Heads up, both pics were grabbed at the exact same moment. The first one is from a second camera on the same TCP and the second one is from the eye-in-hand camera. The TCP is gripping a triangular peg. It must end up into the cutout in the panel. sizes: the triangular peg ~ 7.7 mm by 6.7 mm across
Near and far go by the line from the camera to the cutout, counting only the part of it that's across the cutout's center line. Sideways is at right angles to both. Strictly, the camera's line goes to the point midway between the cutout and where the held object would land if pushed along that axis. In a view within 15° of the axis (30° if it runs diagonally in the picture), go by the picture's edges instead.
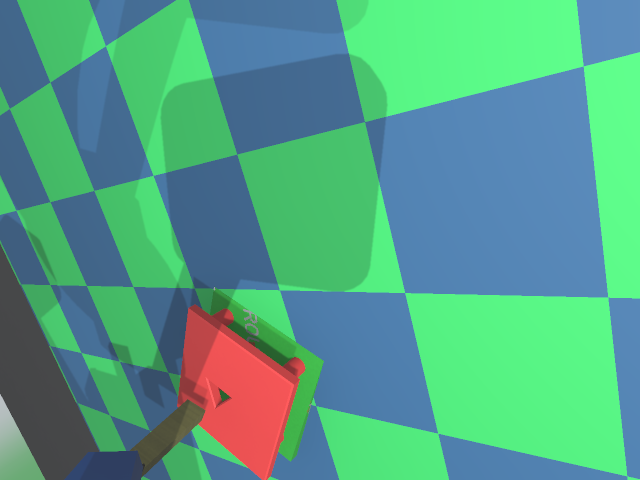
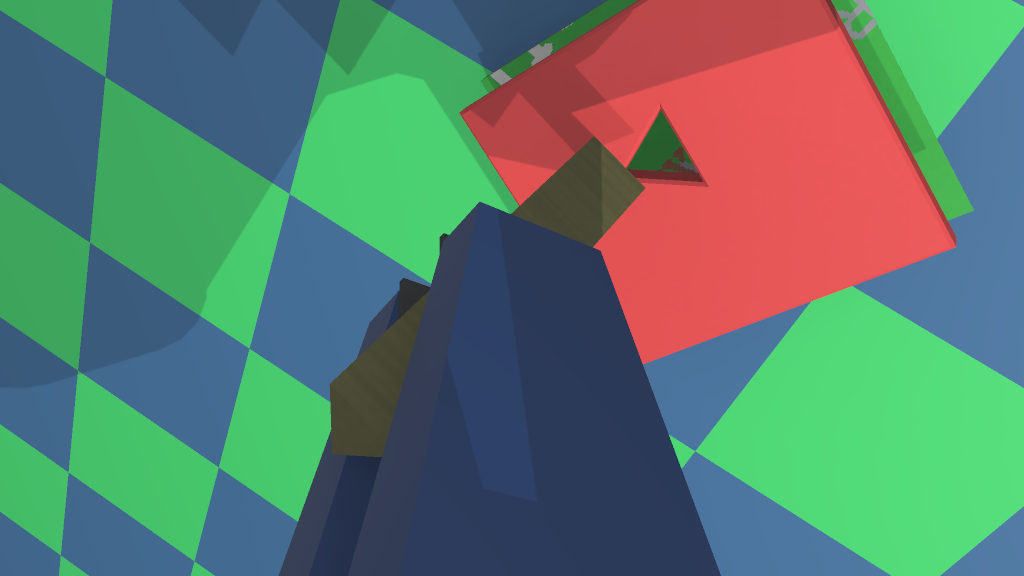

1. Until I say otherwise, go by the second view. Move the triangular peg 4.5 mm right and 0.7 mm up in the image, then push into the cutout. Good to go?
No. Tilt the triangular peg's rear end 8° right and 6° up in the image, pivoting on its leading end. Twist it 16° clockwise, as seen from its rear end. Then make that move, and slide it straight in.
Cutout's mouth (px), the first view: (217, 394)
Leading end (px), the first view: (198, 410)
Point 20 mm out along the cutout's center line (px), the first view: (160, 439)
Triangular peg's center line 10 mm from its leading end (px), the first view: (170, 435)
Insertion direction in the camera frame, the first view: [0.54, -0.30, 0.79]
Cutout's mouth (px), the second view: (660, 157)
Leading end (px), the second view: (607, 173)
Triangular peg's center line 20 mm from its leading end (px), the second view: (516, 267)
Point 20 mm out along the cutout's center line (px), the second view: (607, 233)
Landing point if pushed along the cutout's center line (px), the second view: (620, 157)
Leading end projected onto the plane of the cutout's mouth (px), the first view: (210, 400)
